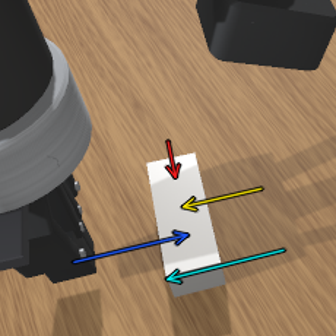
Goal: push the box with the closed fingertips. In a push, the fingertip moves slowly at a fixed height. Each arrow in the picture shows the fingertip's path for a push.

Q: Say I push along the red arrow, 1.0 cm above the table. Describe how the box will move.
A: It slides along with almost no turn.
